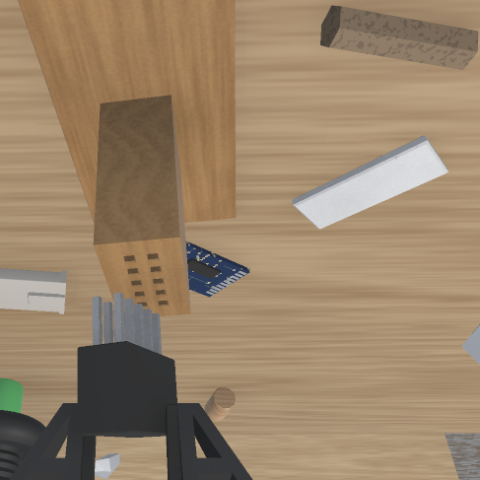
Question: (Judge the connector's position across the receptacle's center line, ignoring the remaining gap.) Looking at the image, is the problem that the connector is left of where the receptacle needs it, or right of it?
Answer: It's left of it.

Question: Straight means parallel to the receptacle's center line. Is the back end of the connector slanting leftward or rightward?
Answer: It slants rightward.

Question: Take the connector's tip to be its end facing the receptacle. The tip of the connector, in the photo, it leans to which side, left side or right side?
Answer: left

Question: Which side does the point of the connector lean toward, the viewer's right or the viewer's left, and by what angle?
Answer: The viewer's left, 2°

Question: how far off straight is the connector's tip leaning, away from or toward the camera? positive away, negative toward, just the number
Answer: -14°

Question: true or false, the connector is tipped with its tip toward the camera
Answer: true

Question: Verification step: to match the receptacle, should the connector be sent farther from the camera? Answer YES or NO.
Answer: NO
